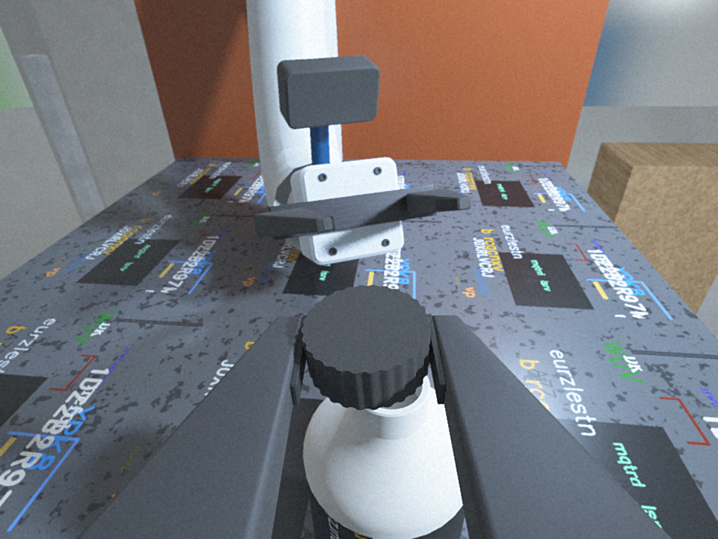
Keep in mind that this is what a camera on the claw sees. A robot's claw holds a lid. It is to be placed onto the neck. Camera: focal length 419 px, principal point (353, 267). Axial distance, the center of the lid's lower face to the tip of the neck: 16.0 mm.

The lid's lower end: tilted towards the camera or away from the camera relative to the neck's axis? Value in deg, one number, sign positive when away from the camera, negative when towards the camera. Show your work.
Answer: Lower end at (368, 359)
10 mm back along its center line: (365, 327)
If it were straight, that would be at (368, 326)
The difference has a component of 1.2 px towards the camera
At about 3.0 px/mm, that's 1.2 / 3.0 = 0.4 mm
Its top leans asin(0.4 / 10) = 2° that way, so its lower end points away from the camera
Answer: 2
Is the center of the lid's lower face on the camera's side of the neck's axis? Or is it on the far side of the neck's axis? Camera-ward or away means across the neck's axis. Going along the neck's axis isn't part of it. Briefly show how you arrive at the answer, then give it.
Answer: Lower end at (368, 359), neck at (389, 382)
Gap along the axis ≈ 16.0 mm
Pushed straight on, it lands at (368, 405)
Its miss has a component of 23.2 px towards the camera
Scale that way ≈ 3.04 px/mm
Offset = 23.2 / 3.04 = 7.6 mm
Answer: Camera's side
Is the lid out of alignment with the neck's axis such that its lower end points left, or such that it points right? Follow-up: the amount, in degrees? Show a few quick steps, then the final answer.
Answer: Lower end at (368, 359)
10 mm back along its center line: (365, 327)
If it were straight, that would be at (368, 326)
The difference has a component of 2.5 px left
At about 4.56 px/mm, that's 2.5 / 4.56 = 0.5 mm
Its top leans asin(0.5 / 10) = 3° that way, so its lower end points right
Answer: 3° right
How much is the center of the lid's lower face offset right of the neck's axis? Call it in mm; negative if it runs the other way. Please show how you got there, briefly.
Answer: Lower end at (368, 359), neck at (389, 382)
Gap along the axis ≈ 16.0 mm
Pushed straight on, it lands at (368, 405)
Its miss has a component of 20.7 px left
Scale that way ≈ 3.85 px/mm
Offset = 20.7 / 3.85 = 5.4 mm
Answer: -5.4
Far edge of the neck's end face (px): (389, 355)
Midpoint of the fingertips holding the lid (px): (367, 323)
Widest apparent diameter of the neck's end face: 76 px
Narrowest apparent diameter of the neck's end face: 58 px
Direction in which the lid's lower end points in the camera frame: [0.08, 0.82, 0.57]
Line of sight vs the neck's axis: 42°
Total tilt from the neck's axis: 4°
